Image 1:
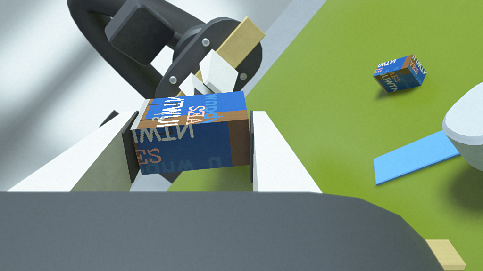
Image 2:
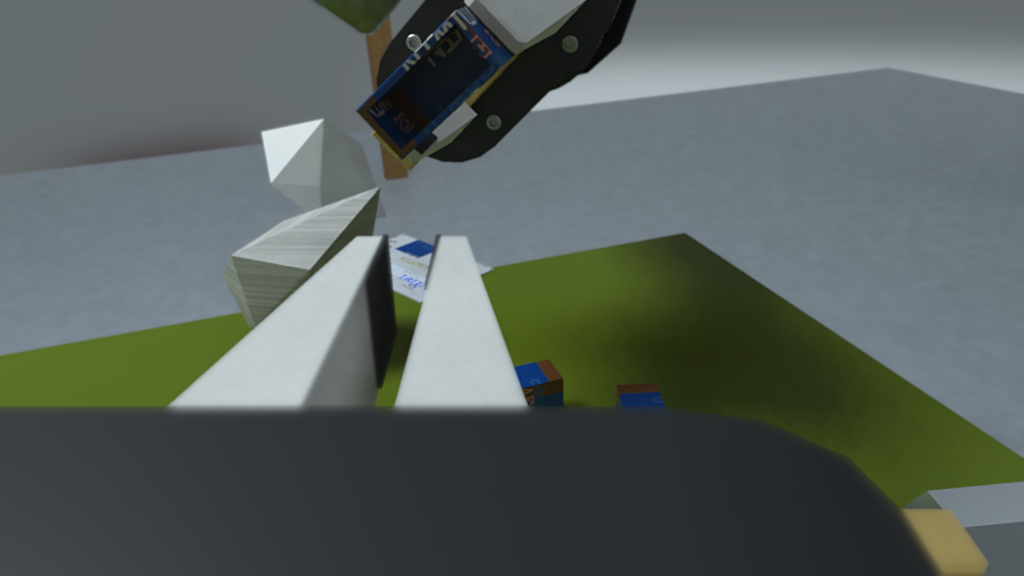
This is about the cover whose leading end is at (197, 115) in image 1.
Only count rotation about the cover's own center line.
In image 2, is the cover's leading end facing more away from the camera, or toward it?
Toward
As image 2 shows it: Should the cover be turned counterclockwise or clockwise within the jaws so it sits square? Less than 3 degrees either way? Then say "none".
Counterclockwise
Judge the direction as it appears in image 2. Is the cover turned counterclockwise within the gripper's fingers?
No
